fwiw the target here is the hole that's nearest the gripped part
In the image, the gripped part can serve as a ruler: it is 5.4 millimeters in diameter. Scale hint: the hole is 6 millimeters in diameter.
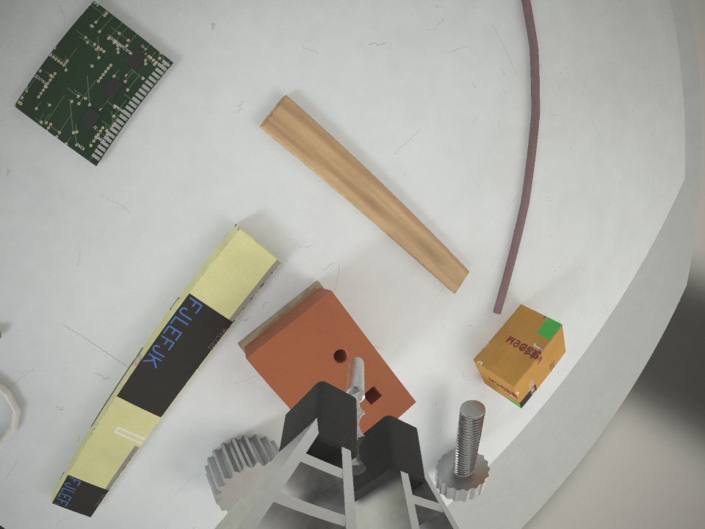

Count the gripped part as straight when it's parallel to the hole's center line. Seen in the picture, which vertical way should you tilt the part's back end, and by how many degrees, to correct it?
Up, 2°
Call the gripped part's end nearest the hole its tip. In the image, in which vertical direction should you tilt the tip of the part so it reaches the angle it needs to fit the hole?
Down
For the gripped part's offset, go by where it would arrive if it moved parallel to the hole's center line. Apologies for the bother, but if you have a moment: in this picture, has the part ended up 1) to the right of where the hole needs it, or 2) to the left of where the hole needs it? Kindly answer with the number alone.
2
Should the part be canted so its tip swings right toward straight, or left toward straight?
Left
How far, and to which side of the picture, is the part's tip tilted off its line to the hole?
19° to the right
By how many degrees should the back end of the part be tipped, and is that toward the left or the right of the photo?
19°, toward the right.
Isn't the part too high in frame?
Yes
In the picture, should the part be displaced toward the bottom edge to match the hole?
Yes
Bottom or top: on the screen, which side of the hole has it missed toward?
top
